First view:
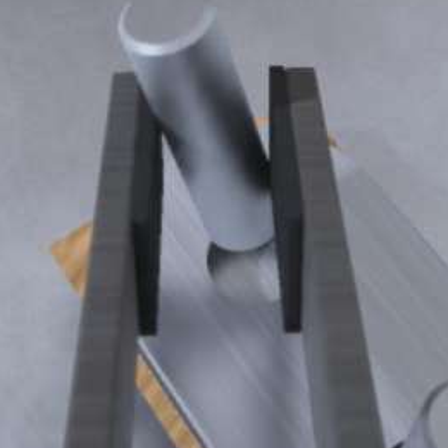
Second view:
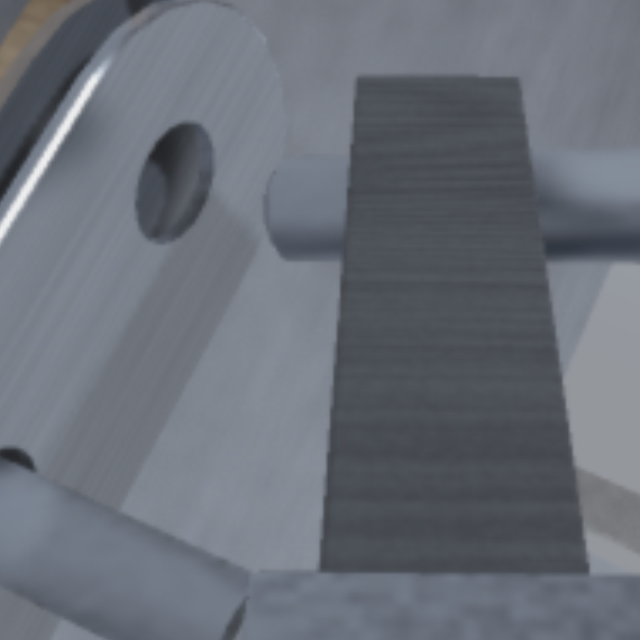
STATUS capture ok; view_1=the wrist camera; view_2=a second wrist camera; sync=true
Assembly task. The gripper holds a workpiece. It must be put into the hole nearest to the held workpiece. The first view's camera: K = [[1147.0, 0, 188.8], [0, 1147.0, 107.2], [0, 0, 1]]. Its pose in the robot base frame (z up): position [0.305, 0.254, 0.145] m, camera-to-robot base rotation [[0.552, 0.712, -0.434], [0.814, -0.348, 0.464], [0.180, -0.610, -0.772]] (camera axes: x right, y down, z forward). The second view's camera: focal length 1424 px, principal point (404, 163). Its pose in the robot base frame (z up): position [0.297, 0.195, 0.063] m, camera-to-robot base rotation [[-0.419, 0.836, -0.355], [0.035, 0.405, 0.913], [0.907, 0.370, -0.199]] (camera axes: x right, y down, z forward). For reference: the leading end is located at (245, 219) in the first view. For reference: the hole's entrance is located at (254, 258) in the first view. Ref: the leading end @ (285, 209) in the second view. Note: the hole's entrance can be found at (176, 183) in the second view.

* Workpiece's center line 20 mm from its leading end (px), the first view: (206, 120)
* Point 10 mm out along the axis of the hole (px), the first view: (255, 228)
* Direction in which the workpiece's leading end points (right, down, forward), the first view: [0.25, 0.63, 0.74]
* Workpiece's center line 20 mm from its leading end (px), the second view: (480, 207)
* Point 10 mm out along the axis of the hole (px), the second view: (257, 209)
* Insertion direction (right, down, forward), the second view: [-0.87, -0.26, 0.42]
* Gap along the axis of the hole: 14 mm
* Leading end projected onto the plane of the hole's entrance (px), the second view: (172, 173)
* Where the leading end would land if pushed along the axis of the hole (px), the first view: (244, 261)
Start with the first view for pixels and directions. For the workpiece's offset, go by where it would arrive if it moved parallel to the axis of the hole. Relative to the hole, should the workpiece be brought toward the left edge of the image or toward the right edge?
It should be brought toward the right edge.
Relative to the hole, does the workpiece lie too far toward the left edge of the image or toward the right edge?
It lies too far toward the left edge.
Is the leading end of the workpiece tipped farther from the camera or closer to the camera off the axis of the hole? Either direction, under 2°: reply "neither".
Closer
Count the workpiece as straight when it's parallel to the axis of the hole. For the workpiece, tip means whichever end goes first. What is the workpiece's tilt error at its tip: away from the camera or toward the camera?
The tip is off by 9° toward the camera.
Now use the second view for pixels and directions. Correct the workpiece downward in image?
Yes
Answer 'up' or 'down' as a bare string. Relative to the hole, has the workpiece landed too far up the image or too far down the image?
up
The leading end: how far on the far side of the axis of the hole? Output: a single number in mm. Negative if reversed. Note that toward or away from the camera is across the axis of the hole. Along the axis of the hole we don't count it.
-1
